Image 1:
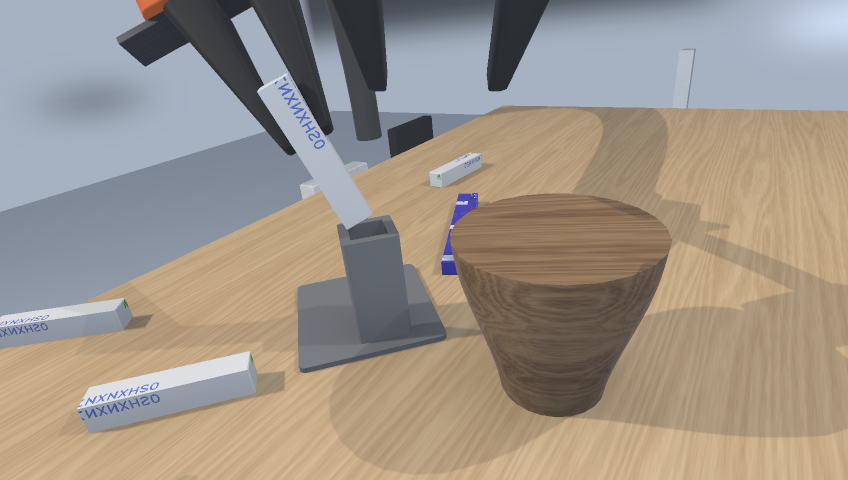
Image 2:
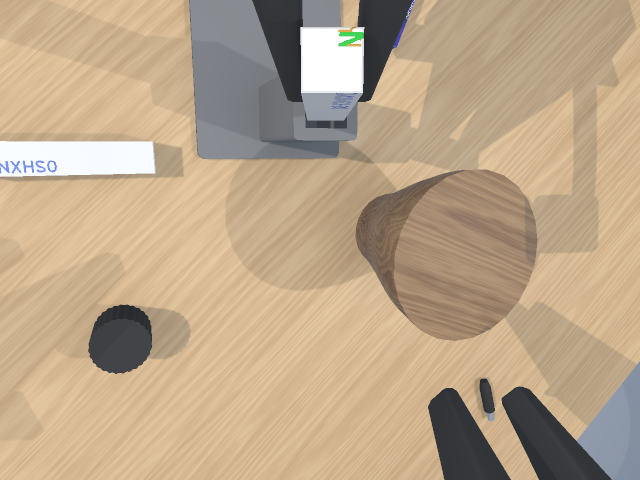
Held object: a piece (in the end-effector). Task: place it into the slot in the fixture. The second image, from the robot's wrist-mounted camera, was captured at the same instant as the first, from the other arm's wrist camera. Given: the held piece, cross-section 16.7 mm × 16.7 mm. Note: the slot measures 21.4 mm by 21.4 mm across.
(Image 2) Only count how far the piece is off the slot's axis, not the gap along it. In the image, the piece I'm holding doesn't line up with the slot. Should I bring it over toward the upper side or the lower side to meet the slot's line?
lower

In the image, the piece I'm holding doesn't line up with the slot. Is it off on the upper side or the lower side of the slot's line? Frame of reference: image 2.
upper

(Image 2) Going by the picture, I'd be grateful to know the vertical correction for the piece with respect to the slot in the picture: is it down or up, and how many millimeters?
Down, 2 mm

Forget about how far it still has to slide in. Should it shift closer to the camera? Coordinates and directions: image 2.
No

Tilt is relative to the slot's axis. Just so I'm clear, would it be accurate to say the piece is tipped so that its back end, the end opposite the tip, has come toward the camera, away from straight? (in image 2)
Yes

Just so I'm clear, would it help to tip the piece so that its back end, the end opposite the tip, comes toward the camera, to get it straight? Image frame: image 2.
No

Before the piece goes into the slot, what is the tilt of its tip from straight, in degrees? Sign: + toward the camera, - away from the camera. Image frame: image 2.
-20°

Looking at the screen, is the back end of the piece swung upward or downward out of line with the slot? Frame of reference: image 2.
upward

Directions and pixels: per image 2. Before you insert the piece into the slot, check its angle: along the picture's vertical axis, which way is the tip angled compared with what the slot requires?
Down

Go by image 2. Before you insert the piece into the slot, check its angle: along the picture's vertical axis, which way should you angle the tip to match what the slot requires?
Up
